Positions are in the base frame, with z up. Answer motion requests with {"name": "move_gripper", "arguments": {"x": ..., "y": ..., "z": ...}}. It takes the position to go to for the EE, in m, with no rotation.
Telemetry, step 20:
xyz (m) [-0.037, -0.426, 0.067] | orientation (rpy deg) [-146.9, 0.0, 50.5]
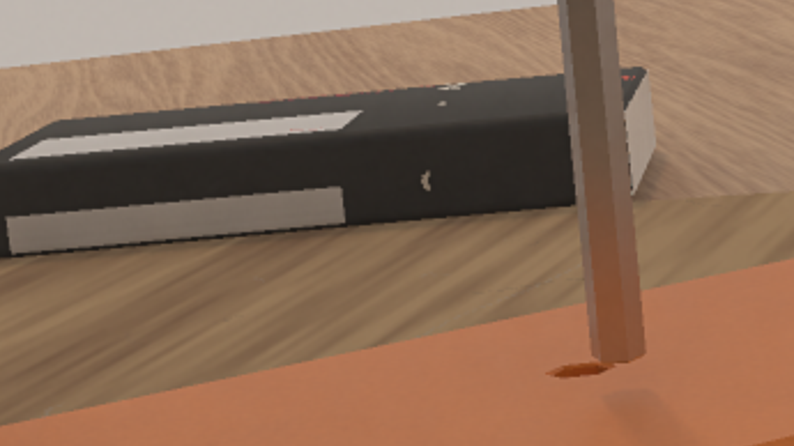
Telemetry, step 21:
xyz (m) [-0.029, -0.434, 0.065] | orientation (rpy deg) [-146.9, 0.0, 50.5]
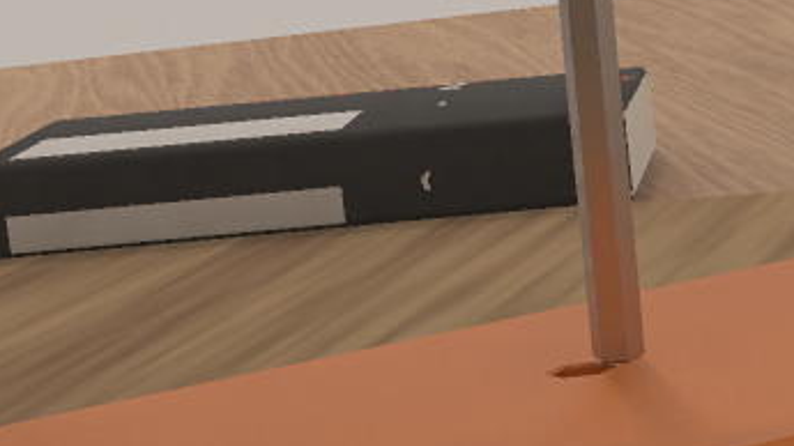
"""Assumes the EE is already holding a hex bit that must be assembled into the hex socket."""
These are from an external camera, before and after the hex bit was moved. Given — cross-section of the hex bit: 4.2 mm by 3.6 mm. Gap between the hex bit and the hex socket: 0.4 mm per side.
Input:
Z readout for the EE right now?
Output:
0.065 m
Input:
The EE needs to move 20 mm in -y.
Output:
{"name": "move_gripper", "arguments": {"x": -0.029, "y": -0.454, "z": 0.065}}
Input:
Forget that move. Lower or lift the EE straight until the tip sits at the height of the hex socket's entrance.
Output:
{"name": "move_gripper", "arguments": {"x": -0.029, "y": -0.434, "z": 0.065}}
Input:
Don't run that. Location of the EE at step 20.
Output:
[-0.037, -0.426, 0.067]
